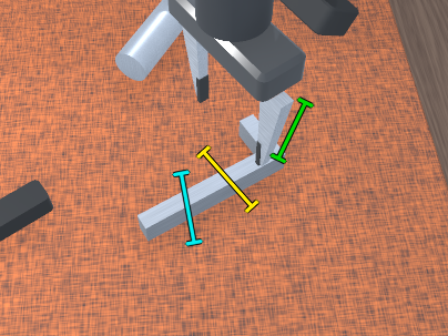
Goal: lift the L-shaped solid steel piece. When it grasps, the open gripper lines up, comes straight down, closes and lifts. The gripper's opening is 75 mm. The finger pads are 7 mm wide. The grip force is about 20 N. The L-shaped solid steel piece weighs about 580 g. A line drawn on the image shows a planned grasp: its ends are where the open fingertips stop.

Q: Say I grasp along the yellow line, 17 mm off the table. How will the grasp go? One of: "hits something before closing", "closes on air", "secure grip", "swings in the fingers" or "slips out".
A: secure grip
